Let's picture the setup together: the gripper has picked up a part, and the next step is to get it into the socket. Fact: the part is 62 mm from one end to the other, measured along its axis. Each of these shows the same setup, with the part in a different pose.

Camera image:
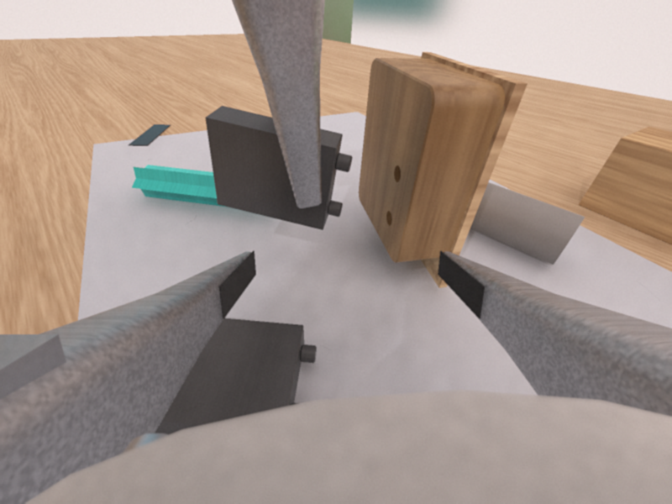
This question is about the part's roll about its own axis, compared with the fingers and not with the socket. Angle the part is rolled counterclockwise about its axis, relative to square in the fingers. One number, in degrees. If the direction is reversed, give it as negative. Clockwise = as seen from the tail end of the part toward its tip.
-6.3
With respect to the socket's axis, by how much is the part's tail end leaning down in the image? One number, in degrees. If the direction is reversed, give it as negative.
-17.5

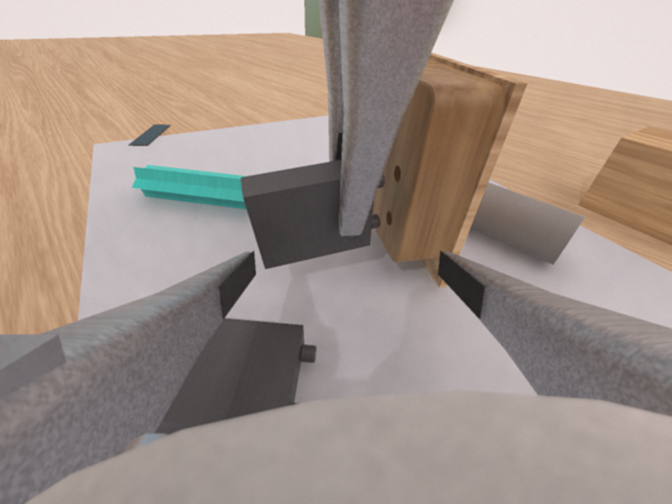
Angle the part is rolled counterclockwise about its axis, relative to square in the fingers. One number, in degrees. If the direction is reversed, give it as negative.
-5.9
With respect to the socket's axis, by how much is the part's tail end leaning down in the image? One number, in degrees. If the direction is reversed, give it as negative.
6.5

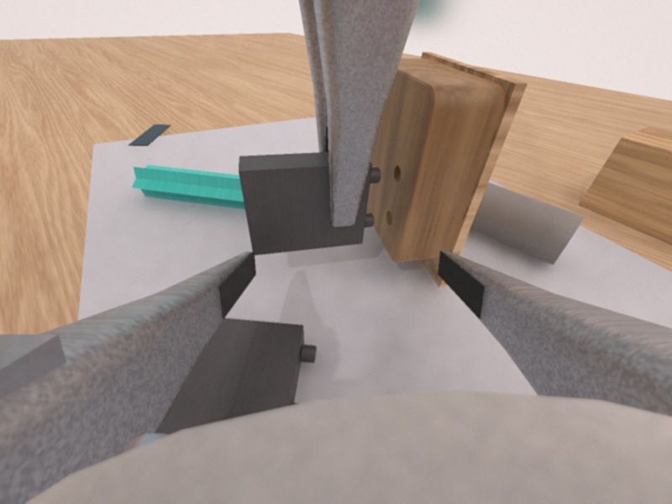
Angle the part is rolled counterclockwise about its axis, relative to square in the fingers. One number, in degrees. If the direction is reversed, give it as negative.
0.0
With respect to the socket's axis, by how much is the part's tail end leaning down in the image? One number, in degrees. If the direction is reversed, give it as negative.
0.0

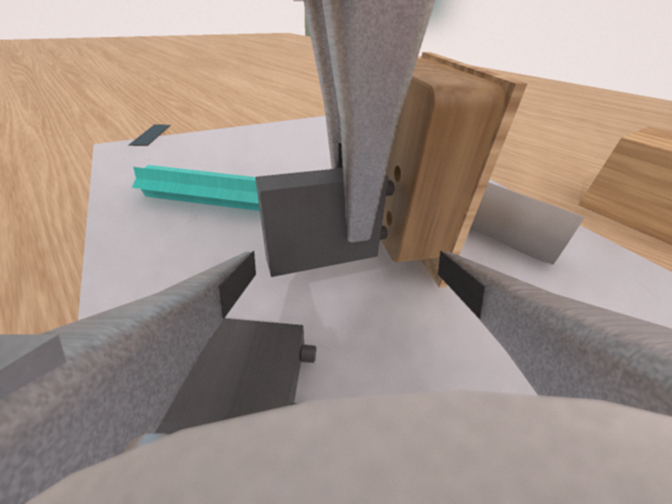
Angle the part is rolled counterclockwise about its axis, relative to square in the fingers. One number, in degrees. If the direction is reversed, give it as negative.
0.0
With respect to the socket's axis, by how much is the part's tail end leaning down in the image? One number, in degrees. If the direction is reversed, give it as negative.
3.0

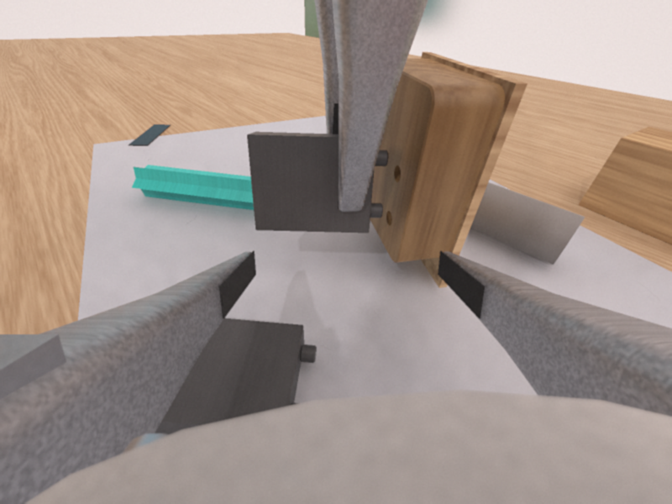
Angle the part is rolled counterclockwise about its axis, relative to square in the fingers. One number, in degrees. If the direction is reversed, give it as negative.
14.2
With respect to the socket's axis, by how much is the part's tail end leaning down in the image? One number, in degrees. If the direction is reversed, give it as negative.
-5.8

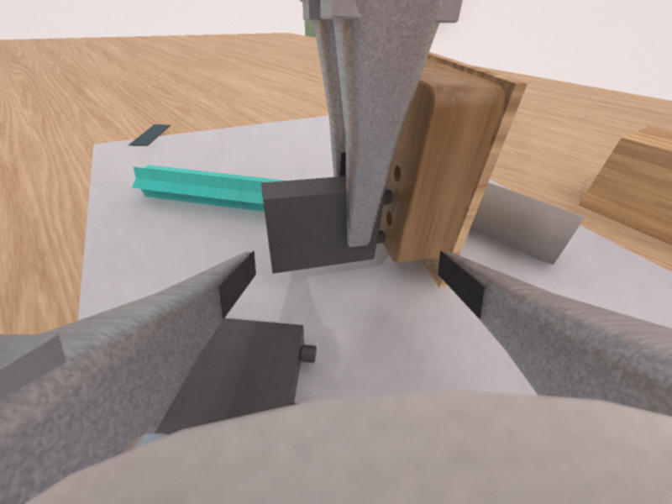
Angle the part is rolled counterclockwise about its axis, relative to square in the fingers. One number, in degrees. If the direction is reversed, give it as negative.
-4.7
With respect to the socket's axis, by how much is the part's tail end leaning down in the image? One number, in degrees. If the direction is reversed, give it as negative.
1.0

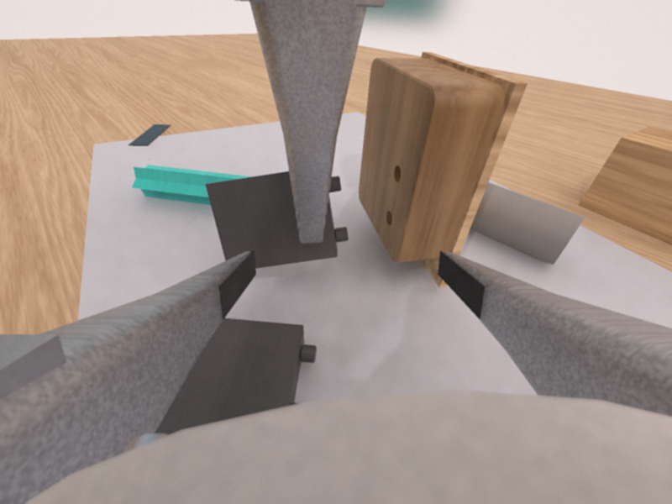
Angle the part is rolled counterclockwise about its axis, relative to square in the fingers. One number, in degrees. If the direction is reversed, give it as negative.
24.3
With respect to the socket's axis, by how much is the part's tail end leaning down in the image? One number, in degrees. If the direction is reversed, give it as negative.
3.7

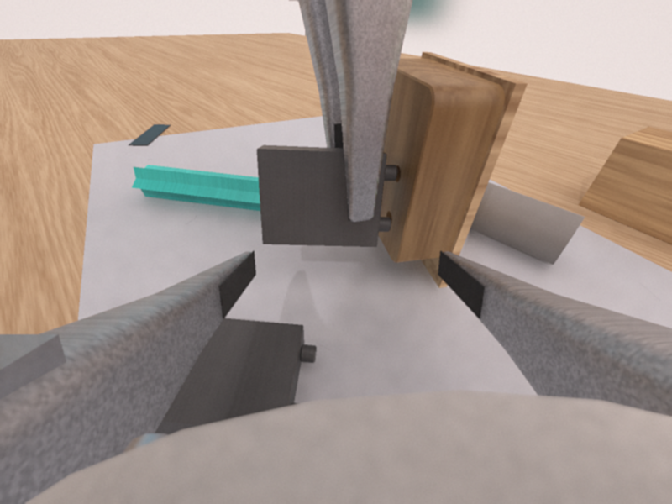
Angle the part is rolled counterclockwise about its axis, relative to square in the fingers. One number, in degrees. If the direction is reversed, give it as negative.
-0.6
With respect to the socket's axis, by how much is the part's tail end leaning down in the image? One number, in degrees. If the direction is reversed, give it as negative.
-6.3
